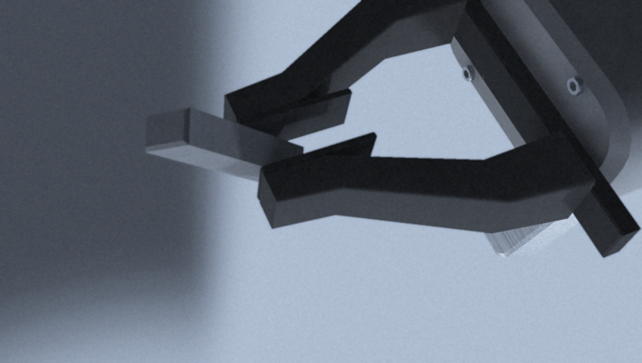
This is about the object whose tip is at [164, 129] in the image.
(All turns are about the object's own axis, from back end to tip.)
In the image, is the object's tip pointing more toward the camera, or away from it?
Toward
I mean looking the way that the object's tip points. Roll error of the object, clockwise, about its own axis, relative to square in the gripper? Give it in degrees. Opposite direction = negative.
-30
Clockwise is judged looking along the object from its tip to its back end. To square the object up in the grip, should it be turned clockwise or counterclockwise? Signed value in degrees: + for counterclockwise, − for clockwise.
30
